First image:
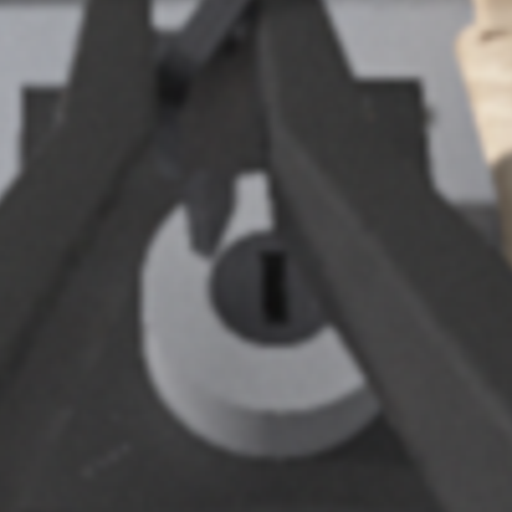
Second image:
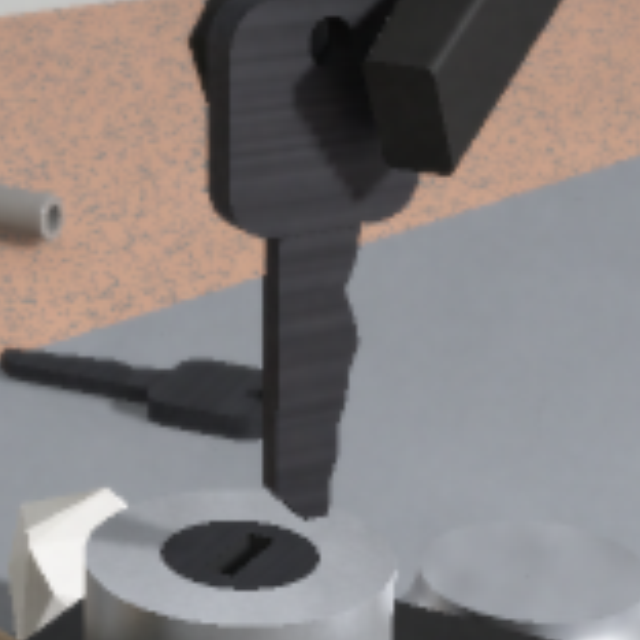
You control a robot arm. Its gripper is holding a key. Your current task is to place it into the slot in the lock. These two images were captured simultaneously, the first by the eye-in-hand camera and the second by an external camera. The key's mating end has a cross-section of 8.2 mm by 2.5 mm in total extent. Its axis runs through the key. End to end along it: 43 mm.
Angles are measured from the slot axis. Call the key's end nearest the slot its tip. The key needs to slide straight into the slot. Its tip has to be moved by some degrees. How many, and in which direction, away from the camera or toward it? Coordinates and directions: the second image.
2 degrees, away from the camera.

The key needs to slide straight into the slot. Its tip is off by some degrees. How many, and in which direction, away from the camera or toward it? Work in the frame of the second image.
2 degrees, toward the camera.

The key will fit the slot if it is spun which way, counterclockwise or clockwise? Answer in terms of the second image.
counterclockwise

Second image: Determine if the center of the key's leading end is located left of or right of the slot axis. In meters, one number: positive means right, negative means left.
0.0059

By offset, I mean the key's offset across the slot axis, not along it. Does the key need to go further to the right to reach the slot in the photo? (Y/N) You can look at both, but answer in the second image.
N

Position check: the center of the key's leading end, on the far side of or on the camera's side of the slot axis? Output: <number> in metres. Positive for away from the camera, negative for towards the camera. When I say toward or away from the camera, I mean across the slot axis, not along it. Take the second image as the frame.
-0.0043

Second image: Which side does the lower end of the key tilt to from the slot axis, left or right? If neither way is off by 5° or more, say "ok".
ok

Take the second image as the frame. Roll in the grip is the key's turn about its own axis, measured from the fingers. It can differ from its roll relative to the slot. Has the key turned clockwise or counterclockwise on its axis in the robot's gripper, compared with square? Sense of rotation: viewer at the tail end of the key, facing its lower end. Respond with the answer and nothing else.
clockwise
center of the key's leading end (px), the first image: (205, 247)
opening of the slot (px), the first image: (274, 287)
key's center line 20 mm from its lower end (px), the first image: (211, 146)
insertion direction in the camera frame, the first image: [0.04, 0.63, 0.77]
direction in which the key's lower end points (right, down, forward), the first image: [0.00, 0.61, 0.79]
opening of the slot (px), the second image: (240, 554)
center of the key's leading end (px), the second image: (309, 512)
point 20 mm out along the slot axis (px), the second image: (246, 338)
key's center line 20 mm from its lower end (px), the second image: (313, 283)
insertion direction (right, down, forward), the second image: [-0.06, 0.82, 0.56]
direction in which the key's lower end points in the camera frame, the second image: [-0.04, 0.85, 0.53]
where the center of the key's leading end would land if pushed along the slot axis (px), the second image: (306, 578)
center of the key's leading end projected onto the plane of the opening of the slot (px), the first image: (205, 277)
